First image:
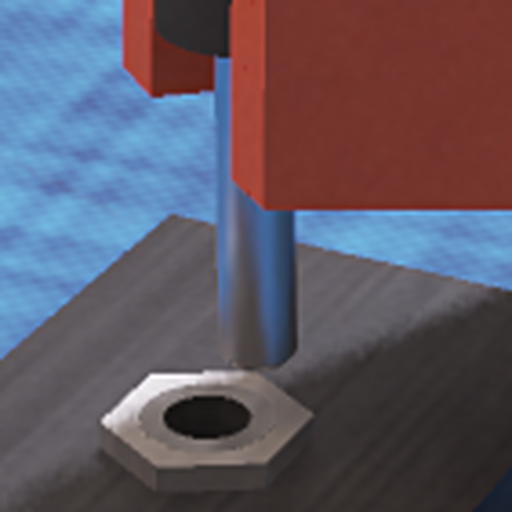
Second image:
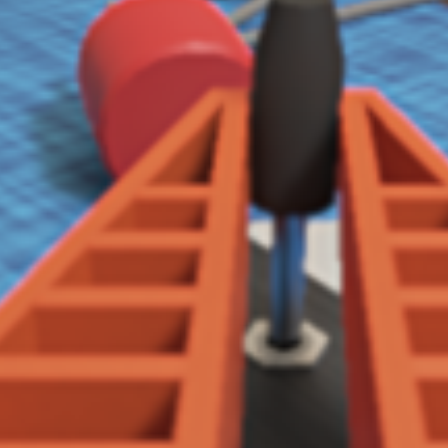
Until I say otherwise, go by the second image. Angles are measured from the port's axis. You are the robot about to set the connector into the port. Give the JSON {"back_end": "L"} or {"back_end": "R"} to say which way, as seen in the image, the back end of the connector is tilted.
{"back_end": "R"}

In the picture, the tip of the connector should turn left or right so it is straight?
right

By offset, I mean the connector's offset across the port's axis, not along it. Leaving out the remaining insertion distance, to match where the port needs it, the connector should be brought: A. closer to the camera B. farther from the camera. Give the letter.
B
